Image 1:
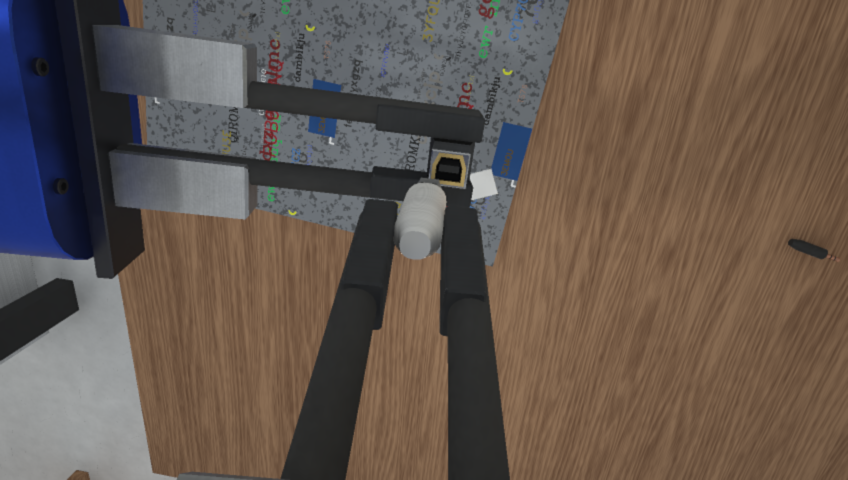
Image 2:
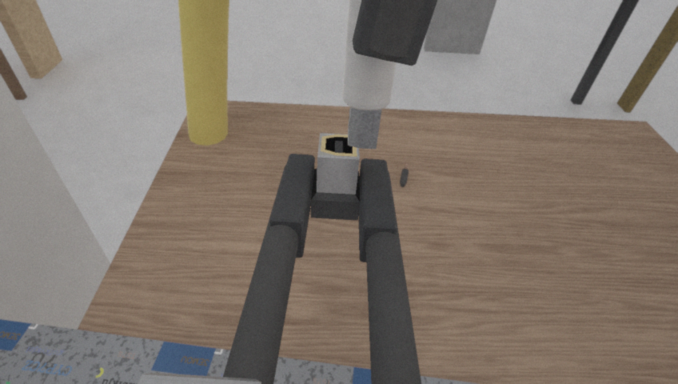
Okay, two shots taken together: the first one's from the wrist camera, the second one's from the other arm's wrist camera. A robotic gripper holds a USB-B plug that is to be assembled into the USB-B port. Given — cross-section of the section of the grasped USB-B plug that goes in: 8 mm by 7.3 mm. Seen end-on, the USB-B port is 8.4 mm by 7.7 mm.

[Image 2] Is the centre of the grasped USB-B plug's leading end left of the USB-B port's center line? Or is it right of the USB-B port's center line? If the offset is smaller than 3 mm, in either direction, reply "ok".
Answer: Right

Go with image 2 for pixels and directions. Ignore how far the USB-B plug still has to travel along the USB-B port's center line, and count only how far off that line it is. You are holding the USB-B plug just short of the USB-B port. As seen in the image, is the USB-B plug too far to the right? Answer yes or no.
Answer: Yes

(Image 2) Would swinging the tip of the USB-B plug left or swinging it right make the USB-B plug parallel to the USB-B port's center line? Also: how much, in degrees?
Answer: 0°

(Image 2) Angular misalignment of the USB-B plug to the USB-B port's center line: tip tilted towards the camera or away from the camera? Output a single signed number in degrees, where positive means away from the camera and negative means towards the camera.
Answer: 0

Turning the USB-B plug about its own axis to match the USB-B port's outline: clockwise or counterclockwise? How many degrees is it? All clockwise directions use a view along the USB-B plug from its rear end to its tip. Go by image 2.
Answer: 1° clockwise

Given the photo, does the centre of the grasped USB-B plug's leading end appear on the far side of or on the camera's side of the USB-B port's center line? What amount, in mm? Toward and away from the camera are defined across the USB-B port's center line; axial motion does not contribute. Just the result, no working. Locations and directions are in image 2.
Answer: 5 mm to the camera's side
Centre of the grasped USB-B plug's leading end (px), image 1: [428, 189]
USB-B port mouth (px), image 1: [448, 169]
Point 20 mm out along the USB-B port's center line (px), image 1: [446, 188]
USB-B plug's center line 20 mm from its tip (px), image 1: [423, 211]
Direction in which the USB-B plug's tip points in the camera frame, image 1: [0.08, -0.39, 0.92]
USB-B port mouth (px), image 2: [338, 144]
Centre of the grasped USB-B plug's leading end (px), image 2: [361, 140]
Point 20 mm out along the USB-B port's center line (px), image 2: [343, 78]
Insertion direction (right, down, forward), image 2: [-0.06, 0.76, 0.65]
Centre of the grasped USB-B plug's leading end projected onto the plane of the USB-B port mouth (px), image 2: [359, 156]
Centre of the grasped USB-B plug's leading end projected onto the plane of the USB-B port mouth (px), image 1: [430, 184]
